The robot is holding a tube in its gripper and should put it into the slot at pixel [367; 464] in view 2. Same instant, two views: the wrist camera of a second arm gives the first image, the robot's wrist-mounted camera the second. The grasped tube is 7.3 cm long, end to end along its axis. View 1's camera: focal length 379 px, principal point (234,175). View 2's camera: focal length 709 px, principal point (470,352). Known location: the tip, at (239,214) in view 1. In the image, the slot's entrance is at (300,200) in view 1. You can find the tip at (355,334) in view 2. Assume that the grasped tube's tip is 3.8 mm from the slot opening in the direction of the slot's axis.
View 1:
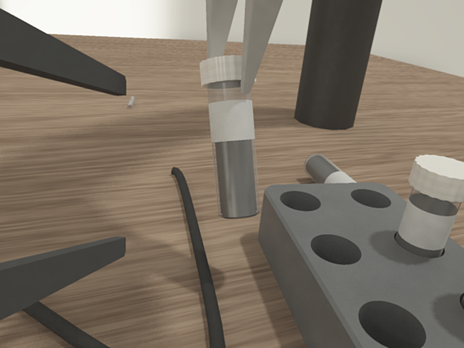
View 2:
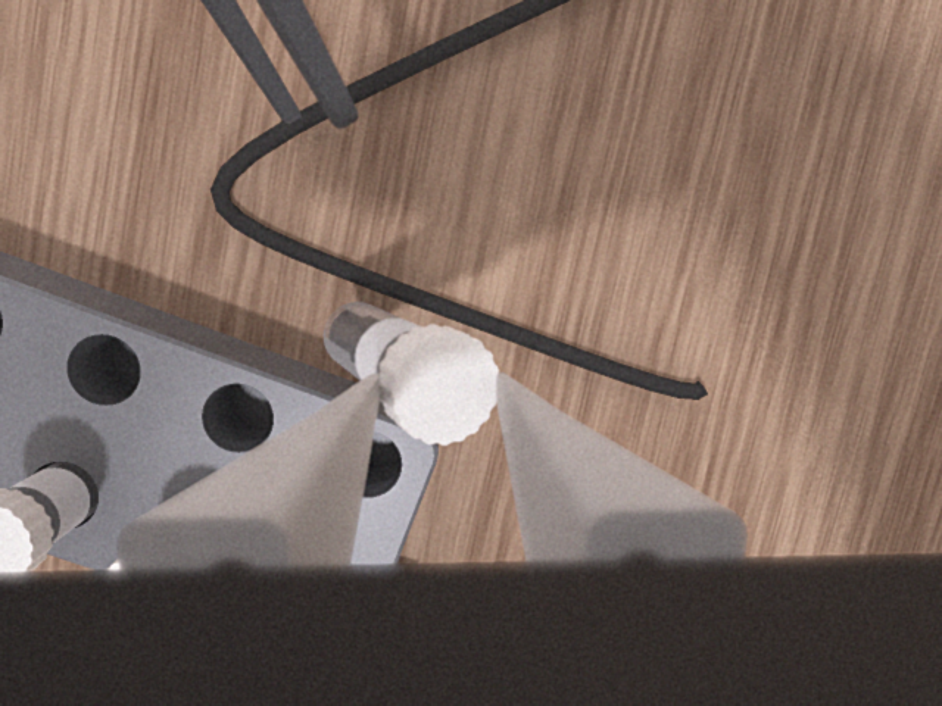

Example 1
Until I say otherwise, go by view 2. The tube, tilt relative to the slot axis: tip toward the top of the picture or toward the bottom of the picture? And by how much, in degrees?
up, 4°
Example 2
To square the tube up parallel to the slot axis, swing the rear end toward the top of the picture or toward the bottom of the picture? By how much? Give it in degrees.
up, 4°
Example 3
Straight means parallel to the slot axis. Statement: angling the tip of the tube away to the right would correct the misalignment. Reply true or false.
true
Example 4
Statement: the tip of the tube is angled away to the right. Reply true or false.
false
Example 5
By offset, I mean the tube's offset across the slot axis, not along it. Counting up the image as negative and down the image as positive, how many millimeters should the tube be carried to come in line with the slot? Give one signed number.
+43.5 mm
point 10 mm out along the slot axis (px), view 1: (303,184)
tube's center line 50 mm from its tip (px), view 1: (230,111)
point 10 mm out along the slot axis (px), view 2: (364,474)
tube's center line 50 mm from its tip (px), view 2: (411,367)
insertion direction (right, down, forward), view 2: [-0.05, -0.14, 0.99]
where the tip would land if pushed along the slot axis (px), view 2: (356,332)
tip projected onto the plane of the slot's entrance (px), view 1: (238,221)
